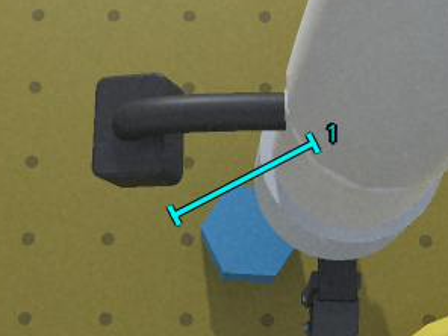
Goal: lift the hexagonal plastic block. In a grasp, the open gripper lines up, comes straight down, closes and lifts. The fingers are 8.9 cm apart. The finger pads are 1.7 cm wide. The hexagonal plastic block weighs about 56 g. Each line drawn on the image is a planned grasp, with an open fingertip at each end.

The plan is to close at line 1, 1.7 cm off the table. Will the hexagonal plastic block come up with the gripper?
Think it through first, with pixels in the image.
Open fingertips: (174, 215) and (313, 143)
Way in: clear.
The fingers overlap it by 1.4 cm from their tips.
They meet a corner or a slope.
That's too steep for friction to hold.
Answer: No.
